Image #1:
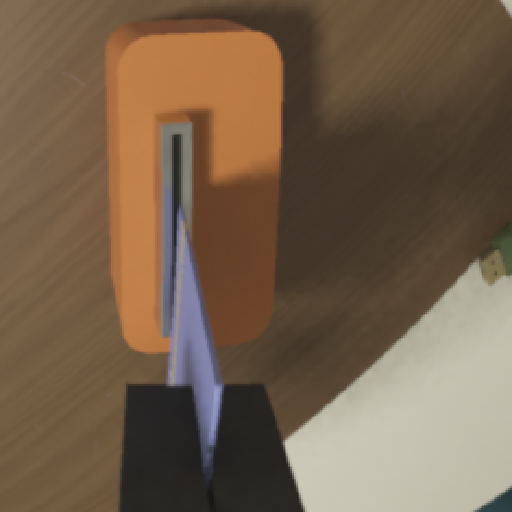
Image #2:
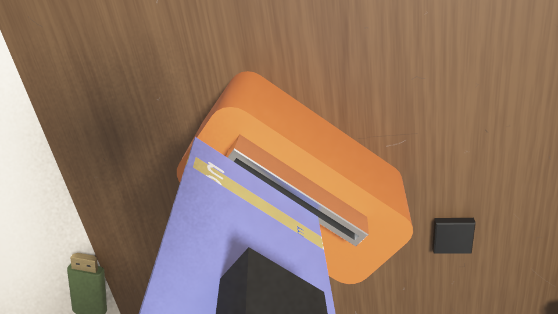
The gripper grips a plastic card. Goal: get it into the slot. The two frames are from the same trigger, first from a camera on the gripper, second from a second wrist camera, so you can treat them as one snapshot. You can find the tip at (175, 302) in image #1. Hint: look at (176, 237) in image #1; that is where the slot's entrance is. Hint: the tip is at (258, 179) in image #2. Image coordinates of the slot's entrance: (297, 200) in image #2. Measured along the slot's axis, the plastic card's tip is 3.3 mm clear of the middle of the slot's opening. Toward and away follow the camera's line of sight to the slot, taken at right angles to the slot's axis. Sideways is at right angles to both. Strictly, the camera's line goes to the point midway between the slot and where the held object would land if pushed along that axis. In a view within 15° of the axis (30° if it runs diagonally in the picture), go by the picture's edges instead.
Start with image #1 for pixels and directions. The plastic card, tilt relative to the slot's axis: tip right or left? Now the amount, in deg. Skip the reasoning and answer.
5 deg right

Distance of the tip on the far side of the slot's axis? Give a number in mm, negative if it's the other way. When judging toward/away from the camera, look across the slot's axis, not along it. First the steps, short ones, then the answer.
Image #1: tip at (175, 302), slot at (176, 237)
Image #2: tip at (258, 179), slot at (297, 200)
Let g be the gap along the axis, d the offset away from image #1's camera, and s the offset to the right in image #1
s ≈ -6.6 mm
In image #1 it looks 15.6 mm out along the axis: 0.44 g + 0.9 d + 0.04 s = 15.6
In image #2 it looks -5.7 mm out along the axis: 0.58 g - 0.14 d + 0.8 s = -5.7
Solving: g = 3.2 mm, d = 16.1 mm
Answer: 16.1

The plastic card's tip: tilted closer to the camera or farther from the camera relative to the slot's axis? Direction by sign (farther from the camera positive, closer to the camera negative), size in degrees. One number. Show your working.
Tip at (175, 302)
30 mm back along its center line: (181, 357)
If it were straight, that would be at (198, 364)
The difference has a component of 12.2 px closer to the camera
At about 3.53 px/mm, that's 12.2 / 3.53 = 3.5 mm
Its back end leans asin(3.5 / 30) = 7° that way, so its tip points farther from the camera
Answer: 7

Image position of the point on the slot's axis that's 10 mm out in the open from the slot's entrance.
(184, 253)

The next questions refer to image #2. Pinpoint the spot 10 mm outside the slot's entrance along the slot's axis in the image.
(295, 216)

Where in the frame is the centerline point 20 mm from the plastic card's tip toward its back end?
(258, 210)

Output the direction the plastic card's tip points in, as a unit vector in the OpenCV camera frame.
[-0.03, -0.45, 0.89]

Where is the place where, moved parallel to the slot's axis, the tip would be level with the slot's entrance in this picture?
(260, 174)

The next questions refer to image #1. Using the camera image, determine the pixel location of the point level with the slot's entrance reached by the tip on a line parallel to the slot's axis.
(172, 296)
